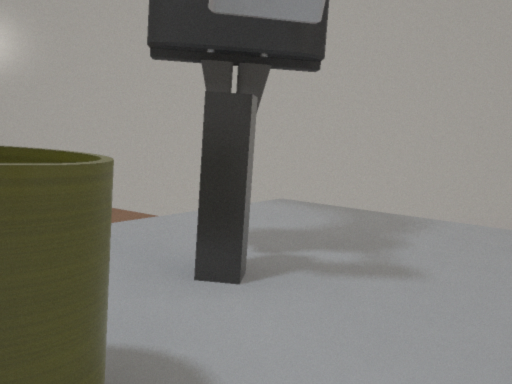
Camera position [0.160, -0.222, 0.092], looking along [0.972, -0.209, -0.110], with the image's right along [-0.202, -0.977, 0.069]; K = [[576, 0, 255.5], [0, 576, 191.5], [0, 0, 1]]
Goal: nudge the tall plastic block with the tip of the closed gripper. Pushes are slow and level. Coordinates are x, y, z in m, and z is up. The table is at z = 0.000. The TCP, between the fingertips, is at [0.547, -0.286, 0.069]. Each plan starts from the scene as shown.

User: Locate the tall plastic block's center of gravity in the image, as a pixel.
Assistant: [226, 186]

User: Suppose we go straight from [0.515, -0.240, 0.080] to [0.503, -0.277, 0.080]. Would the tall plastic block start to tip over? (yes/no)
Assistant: yes

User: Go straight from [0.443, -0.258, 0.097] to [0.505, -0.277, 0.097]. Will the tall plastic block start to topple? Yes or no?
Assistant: Yes
